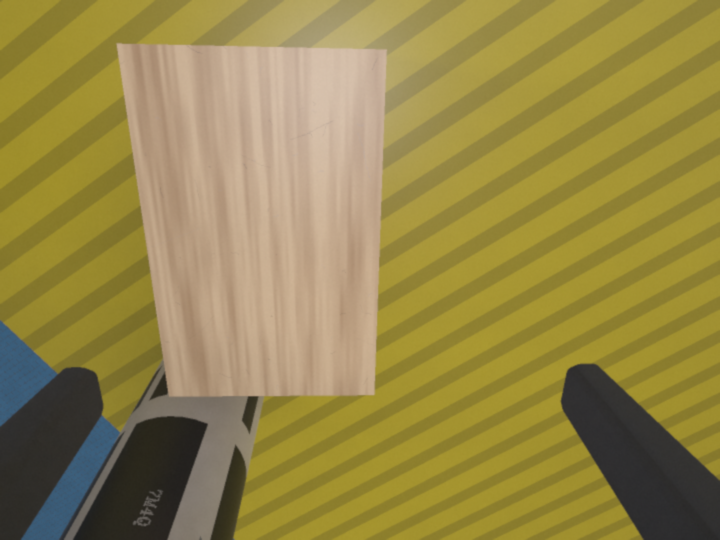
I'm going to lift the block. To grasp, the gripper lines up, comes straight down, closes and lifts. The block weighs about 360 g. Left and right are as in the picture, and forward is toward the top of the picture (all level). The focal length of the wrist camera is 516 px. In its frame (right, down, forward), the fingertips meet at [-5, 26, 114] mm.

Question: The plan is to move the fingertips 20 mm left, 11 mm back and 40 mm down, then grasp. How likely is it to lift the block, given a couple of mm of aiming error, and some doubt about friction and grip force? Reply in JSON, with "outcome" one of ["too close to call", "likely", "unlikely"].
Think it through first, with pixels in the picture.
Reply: Open fingertips: [97, 341] and [440, 339]
Their height above the table: 93 mm
Way in: clear.
Between the pads: nothing. They close 2 mm short of it.
Answer: {"outcome": "unlikely"}
